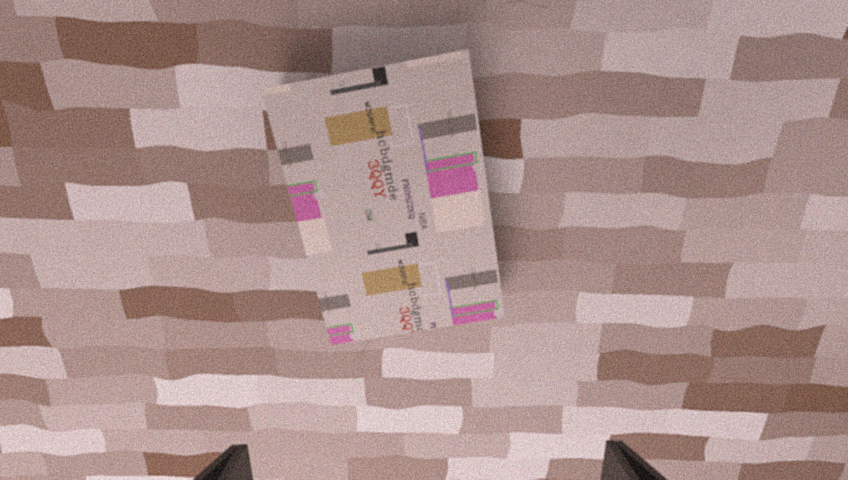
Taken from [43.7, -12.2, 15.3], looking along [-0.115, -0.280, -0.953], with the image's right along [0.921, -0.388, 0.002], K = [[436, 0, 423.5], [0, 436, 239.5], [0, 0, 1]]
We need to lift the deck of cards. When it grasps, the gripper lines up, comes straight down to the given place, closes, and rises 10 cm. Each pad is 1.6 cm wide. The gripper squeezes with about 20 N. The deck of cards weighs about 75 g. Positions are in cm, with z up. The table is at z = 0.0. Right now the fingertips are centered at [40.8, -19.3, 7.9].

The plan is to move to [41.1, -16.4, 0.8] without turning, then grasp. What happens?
It's held firmly, and lifts cleanly.

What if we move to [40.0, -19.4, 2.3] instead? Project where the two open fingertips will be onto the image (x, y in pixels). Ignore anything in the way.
[294, 352] and [514, 349]

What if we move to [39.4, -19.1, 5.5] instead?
[237, 412] and [513, 409]

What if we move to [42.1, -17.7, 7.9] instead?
[269, 397] and [641, 393]
